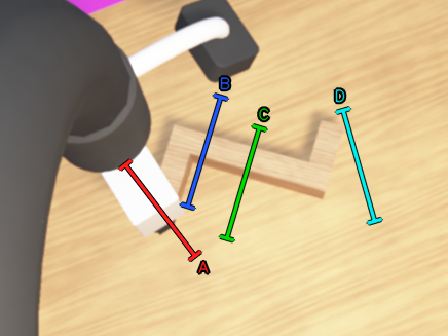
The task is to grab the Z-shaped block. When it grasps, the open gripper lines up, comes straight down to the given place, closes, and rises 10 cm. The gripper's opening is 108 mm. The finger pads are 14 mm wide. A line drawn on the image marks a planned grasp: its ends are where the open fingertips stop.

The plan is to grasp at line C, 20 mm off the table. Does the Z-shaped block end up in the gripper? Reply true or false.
true
